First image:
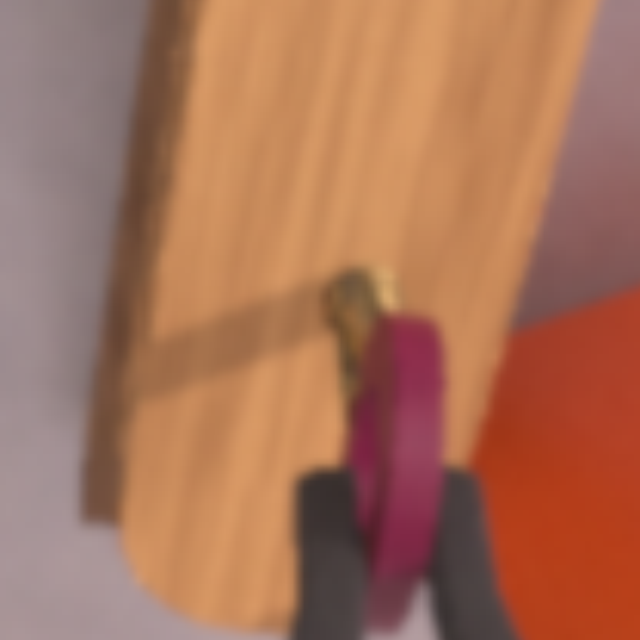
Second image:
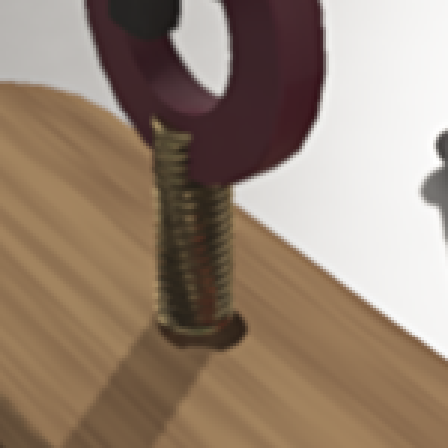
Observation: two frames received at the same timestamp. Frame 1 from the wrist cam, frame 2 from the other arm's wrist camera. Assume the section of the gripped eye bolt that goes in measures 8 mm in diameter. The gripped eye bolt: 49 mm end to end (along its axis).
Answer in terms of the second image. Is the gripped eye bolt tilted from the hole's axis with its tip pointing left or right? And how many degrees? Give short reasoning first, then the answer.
Tip at (195, 313)
30 mm back along its center line: (193, 48)
If it were straight, that would be at (211, 48)
The difference has a component of 18.1 px left
At about 11.02 px/mm, that's 18.1 / 11.02 = 1.6 mm
Its tail end leans asin(1.6 / 30) = 3° that way, so its tip points right
Final answer: right, 3 degrees
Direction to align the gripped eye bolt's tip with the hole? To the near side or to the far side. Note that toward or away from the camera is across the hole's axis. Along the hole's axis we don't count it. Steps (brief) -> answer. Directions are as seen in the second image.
The second image: tip at (195, 313), hole at (203, 326)
The first image: tip at (366, 292), hole at (359, 304)
Let g be the gap along the axis, d the offset away from the second image's camera, and s the offset to the right in the second image
s ≈ -0.9 mm
In the second image it looks 1.3 mm out along the axis: 0.8 g + 0.6 d = 1.3
In the first image it looks -1.2 mm out along the axis: 0.57 g - 0.44 d + 0.69 s = -1.2
Solving: g = 0.3 mm, d = 1.7 mm
Final answer: near side
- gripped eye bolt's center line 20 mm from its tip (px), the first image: (377, 395)
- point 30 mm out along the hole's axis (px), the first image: (387, 475)
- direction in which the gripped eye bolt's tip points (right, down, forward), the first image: [0.00, -0.51, 0.86]
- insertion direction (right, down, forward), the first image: [-0.04, -0.54, 0.84]
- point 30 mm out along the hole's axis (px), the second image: (220, 60)
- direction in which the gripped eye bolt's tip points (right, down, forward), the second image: [0.06, 0.81, 0.58]
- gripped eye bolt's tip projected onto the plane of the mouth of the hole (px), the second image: (195, 316)
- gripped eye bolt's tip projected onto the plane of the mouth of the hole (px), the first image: (365, 291)
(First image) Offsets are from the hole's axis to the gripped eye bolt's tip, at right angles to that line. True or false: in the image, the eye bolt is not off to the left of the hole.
True
